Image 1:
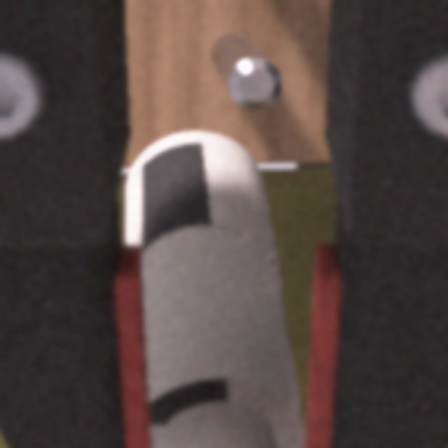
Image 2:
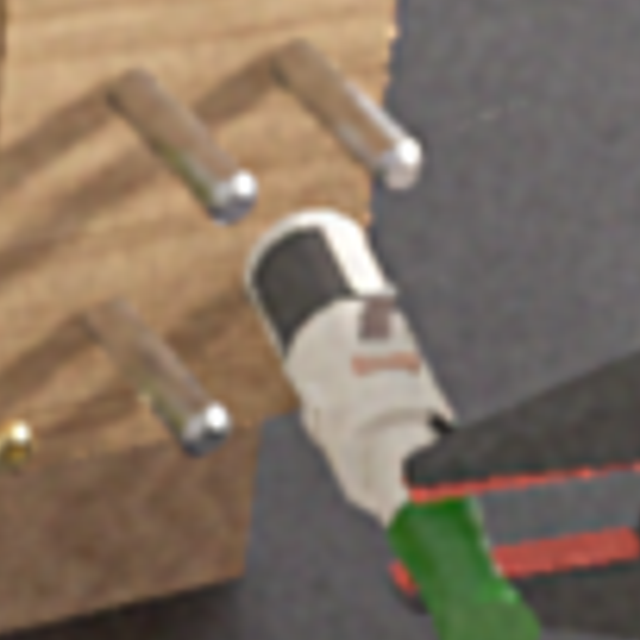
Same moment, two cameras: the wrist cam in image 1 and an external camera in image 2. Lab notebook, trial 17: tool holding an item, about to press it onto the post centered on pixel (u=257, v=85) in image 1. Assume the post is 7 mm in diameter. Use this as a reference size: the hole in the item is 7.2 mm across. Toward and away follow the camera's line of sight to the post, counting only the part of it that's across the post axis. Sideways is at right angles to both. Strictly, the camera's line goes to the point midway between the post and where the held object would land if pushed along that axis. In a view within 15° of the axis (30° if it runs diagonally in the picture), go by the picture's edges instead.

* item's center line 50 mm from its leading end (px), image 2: (422, 503)
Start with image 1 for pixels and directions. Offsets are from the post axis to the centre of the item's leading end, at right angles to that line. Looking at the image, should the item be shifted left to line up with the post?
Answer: No
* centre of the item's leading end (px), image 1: (194, 190)
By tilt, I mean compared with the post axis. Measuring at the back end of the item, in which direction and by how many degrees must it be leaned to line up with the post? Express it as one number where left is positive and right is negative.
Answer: -1.8°
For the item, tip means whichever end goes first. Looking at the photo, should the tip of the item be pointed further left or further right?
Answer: It should be pointed further left.
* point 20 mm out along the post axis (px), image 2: (315, 291)
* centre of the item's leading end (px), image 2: (305, 265)
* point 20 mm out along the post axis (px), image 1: (278, 114)
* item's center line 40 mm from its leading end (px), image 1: (215, 436)
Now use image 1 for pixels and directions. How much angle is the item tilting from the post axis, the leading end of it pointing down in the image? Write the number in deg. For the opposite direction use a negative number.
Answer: -14.0
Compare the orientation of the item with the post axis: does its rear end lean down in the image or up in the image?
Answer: down
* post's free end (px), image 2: (237, 206)
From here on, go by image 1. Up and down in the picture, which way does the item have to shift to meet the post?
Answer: Up
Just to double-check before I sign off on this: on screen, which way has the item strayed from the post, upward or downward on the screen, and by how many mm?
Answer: Downward, 7 mm
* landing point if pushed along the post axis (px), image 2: (196, 146)
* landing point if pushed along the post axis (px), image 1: (179, 136)
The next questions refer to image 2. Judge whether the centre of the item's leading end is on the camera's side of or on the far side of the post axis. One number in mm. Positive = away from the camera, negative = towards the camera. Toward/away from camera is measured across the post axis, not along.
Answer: -12
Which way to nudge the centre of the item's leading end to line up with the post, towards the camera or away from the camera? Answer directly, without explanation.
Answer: away
